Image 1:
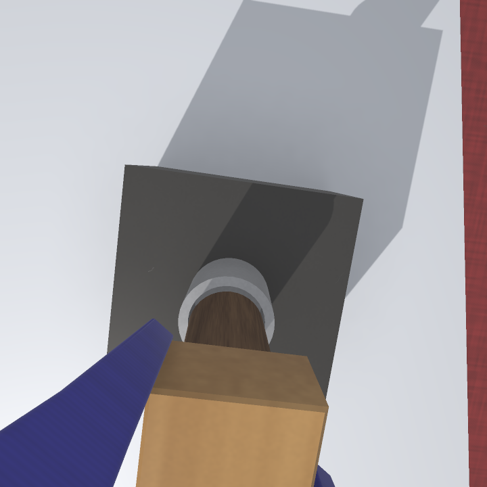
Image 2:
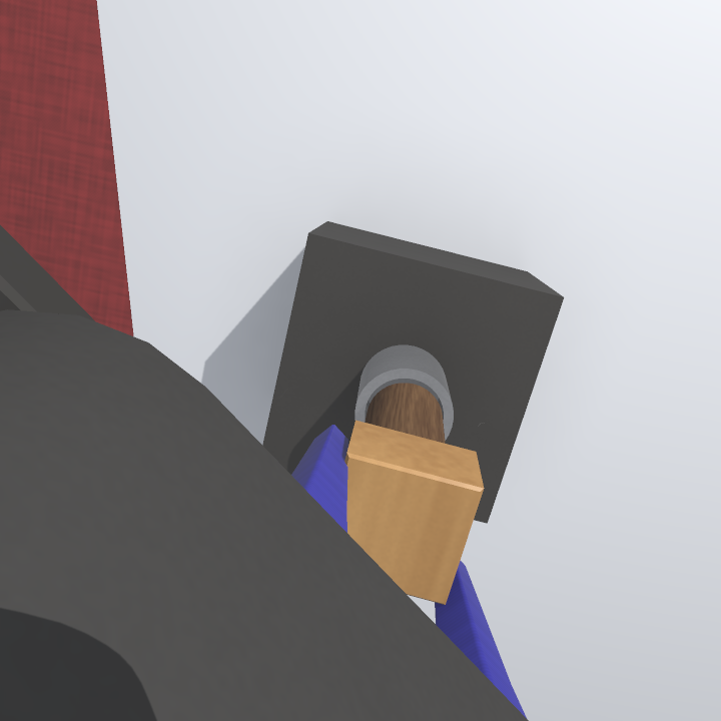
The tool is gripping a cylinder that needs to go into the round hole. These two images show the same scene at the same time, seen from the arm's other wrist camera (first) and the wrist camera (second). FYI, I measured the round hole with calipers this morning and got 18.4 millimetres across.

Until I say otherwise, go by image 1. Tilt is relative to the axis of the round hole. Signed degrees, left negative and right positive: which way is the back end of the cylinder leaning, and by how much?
+2°

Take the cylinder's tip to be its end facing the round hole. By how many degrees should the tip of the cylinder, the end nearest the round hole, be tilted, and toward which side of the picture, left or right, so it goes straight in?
2° to the right
